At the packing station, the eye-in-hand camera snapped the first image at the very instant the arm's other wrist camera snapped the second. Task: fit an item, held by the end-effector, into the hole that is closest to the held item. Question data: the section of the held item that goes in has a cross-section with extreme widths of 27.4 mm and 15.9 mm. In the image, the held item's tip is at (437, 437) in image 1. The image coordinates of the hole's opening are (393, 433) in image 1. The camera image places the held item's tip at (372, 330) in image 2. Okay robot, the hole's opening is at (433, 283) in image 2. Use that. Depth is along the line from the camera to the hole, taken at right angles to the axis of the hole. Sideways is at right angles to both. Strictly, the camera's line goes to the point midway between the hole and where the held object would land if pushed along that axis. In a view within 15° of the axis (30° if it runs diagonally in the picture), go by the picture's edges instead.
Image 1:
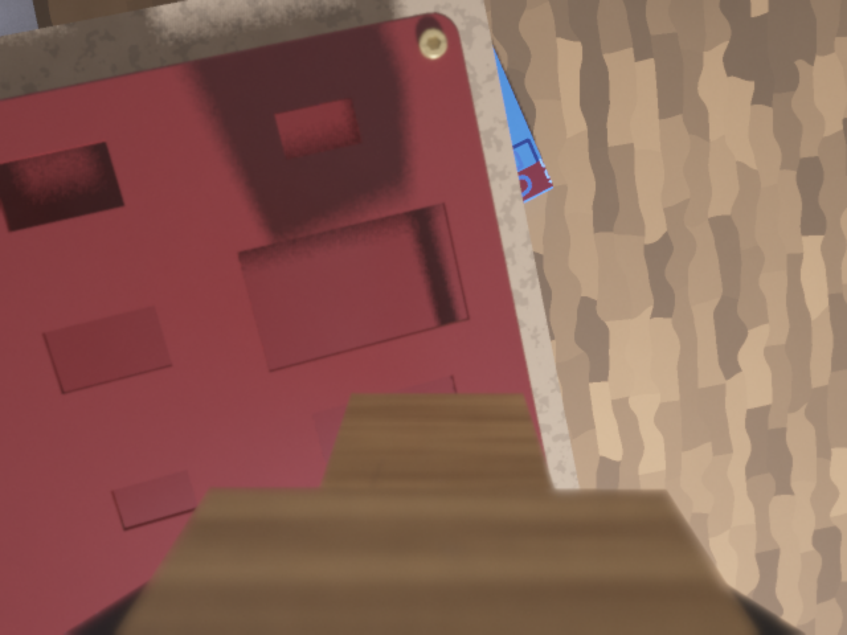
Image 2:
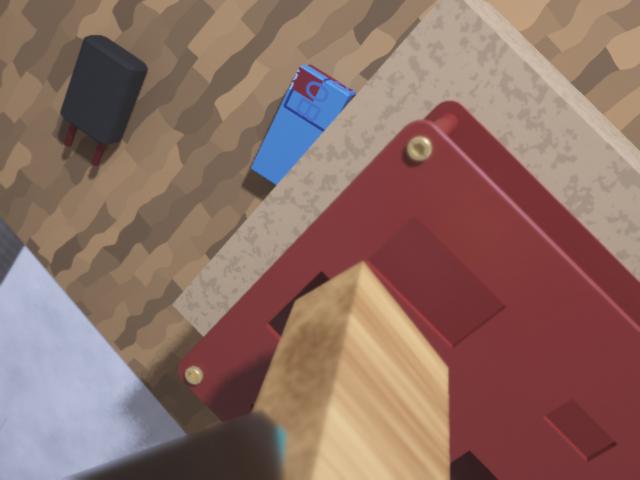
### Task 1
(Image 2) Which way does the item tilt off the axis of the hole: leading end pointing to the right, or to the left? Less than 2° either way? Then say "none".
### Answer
left
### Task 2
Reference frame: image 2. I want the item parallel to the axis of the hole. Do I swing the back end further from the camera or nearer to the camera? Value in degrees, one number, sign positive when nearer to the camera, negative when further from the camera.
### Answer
4
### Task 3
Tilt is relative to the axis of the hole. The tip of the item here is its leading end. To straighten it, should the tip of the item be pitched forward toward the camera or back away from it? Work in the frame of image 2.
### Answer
The tip should be pitched back away from the camera.
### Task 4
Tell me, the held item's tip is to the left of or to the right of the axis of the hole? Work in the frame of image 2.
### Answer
left
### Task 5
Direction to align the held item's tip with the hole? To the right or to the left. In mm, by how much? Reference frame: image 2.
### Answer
right, 6.4 mm
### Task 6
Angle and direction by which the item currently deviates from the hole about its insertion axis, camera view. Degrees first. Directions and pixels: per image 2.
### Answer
12° clockwise
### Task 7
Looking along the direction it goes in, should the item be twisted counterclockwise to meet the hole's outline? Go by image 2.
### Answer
Yes.
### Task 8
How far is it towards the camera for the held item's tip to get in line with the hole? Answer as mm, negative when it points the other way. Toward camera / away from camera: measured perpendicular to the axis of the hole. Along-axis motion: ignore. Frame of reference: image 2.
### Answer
3.8
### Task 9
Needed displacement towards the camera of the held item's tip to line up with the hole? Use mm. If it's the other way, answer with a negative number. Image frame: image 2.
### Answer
3.8
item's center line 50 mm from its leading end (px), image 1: (436, 613)
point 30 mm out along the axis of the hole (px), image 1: (423, 490)
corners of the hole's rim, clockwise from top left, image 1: (312, 413), (452, 374), (470, 452), (332, 492)
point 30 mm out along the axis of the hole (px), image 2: (404, 345)
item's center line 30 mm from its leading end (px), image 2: (352, 446)
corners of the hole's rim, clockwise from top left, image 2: (365, 261), (414, 215), (506, 307), (451, 348)
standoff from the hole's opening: 24.3 mm
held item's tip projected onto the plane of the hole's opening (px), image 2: (400, 283)
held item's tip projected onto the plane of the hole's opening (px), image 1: (410, 399)
